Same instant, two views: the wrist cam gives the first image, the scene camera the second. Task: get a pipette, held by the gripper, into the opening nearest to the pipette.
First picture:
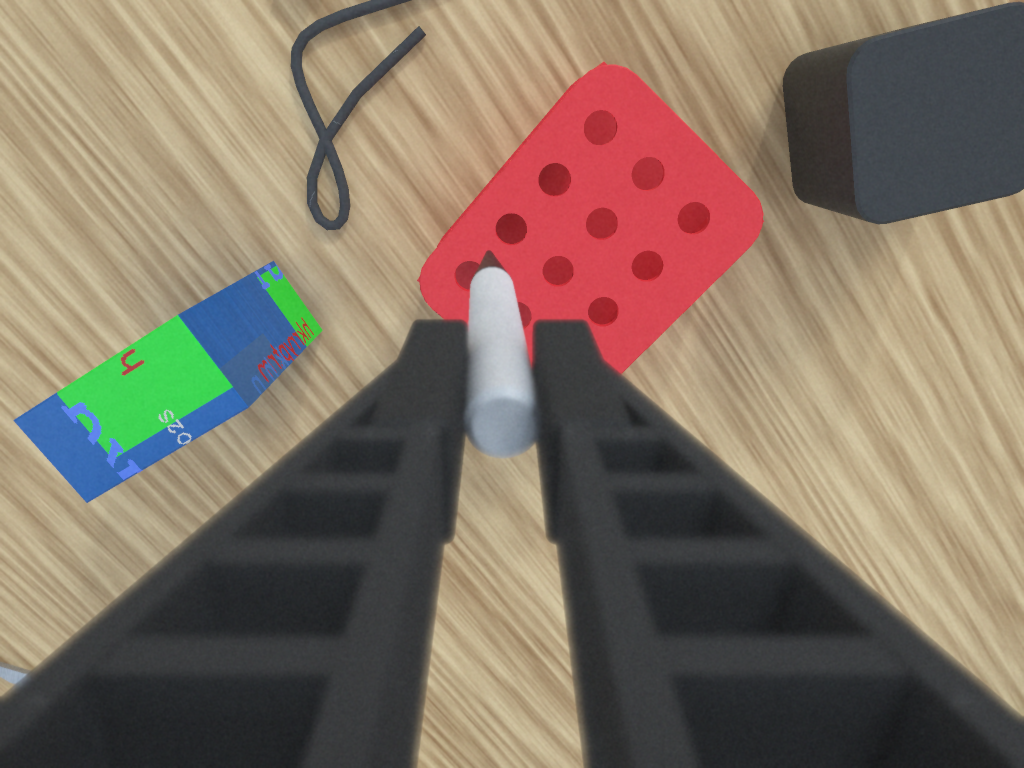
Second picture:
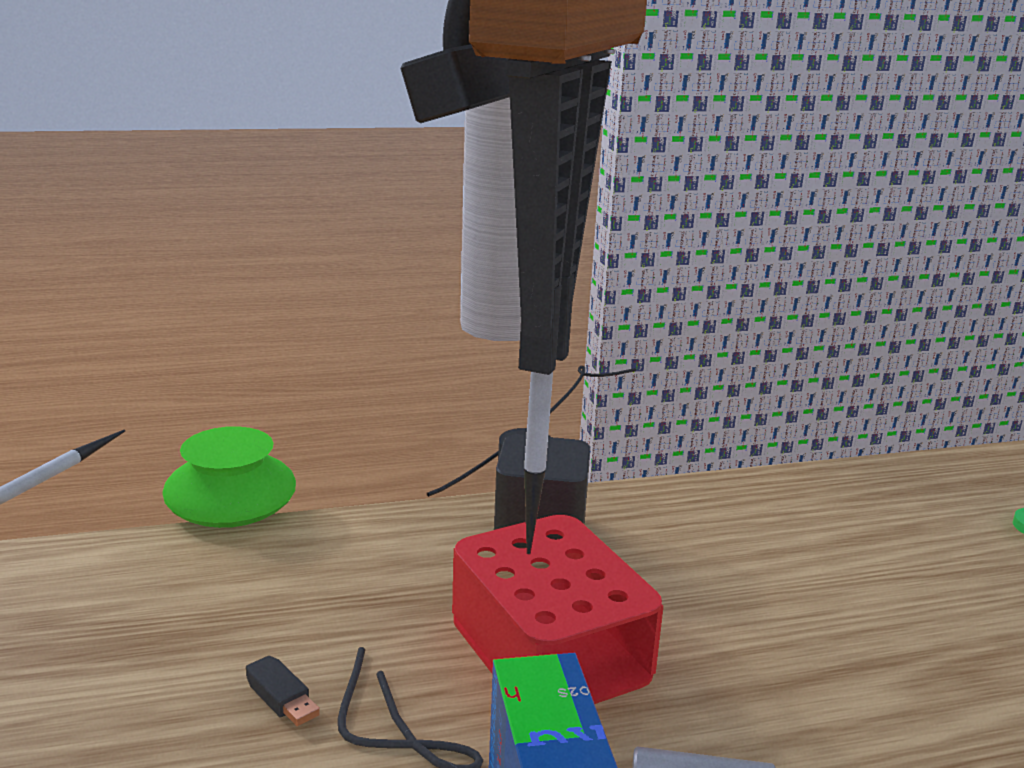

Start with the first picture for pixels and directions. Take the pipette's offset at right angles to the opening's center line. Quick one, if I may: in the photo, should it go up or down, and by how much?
Up, 2.7 mm
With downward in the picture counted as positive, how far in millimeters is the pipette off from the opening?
+2.7 mm
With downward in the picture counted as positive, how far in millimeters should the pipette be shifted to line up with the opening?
-2.7 mm
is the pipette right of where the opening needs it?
no
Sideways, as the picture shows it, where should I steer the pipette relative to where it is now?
Further right
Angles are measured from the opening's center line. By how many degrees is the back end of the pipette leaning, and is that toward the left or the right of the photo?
4°, toward the right.
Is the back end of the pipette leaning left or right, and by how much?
Right, 4°
